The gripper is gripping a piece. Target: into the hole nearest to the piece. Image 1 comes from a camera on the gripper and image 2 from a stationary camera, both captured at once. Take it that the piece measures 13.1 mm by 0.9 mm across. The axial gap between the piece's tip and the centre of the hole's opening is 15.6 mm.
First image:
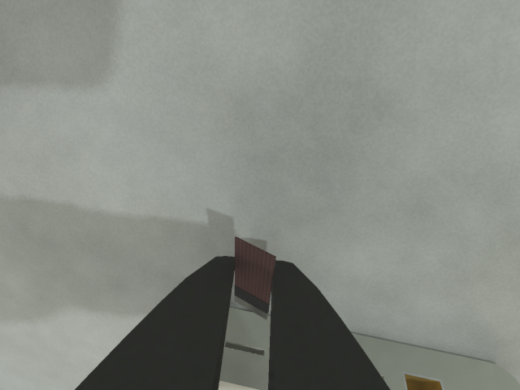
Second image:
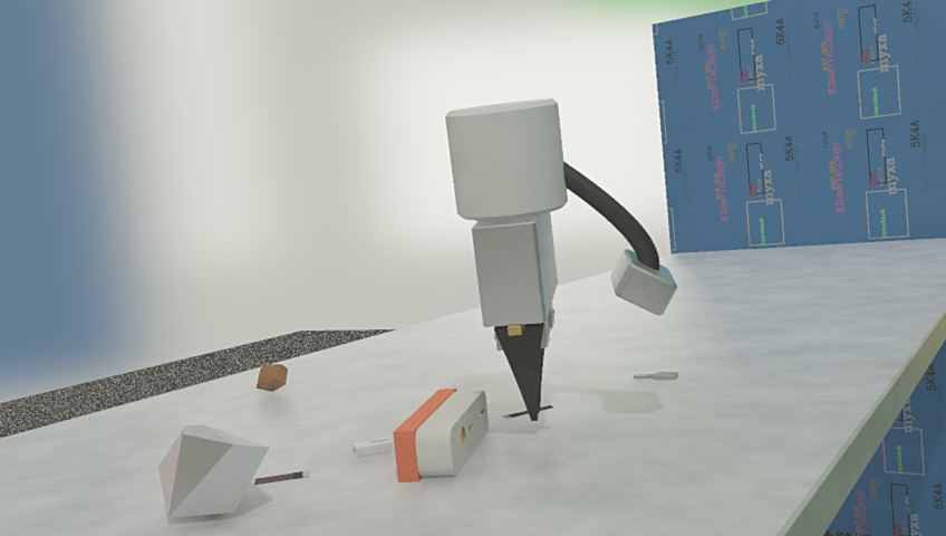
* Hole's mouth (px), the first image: (244, 348)
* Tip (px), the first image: (250, 309)
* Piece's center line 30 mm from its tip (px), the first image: (254, 256)
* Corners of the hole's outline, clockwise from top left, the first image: (226, 341), (264, 350), (263, 355), (224, 346)
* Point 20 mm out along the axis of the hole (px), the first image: (248, 311)
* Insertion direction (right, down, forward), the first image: [-0.10, 0.84, 0.53]
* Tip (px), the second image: (504, 417)
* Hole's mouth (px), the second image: (482, 412)
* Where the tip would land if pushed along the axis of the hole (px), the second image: (482, 418)
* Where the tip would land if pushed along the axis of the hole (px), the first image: (247, 337)
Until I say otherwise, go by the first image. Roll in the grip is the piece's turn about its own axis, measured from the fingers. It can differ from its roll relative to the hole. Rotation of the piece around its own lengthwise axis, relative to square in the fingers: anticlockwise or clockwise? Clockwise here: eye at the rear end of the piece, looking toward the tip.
Clockwise
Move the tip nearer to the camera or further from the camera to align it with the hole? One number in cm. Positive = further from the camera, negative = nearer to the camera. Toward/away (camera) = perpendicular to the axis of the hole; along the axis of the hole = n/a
-0.46
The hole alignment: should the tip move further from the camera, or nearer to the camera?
Nearer
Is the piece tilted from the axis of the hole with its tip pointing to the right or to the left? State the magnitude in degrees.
Right, 2°
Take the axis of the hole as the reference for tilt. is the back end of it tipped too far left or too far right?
left
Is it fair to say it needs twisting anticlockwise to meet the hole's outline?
Yes
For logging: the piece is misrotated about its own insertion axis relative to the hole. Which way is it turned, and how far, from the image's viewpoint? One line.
clockwise 20 degrees
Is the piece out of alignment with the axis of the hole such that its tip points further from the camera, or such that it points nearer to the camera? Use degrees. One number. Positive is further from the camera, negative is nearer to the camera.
10
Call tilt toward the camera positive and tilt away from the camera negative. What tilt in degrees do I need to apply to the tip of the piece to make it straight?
+10°
